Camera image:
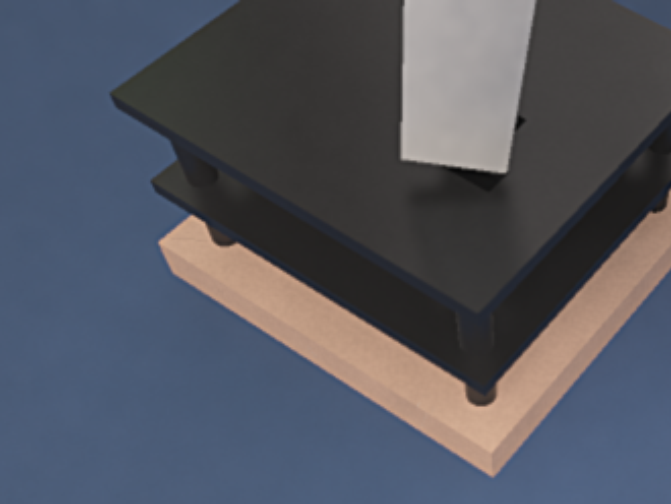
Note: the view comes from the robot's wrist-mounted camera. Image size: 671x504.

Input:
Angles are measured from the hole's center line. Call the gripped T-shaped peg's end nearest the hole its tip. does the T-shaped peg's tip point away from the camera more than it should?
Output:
yes
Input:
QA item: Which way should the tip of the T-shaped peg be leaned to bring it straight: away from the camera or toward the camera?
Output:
The tip should be leaned 8° toward the camera.
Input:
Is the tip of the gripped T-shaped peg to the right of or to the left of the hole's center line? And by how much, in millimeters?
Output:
3 mm left
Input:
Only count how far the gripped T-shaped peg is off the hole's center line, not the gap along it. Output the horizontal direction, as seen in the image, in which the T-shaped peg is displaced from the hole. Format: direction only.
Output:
left
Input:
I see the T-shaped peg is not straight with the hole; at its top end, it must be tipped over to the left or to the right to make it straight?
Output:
It must be tipped to the left.
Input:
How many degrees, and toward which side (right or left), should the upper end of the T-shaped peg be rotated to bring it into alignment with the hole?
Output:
7° to the left
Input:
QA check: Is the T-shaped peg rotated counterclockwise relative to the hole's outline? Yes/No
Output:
Yes
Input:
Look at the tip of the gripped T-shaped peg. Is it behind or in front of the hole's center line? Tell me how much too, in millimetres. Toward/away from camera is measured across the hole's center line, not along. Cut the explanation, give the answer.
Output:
2 mm in front
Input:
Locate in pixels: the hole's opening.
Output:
[478, 138]
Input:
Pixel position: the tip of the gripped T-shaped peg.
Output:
[457, 124]
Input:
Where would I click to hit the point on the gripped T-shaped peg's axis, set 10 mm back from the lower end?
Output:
[462, 70]
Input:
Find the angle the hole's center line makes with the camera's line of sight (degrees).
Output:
47
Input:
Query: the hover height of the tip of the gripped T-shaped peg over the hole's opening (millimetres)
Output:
4
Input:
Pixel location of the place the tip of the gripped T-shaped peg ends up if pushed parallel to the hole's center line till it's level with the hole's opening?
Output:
[459, 148]
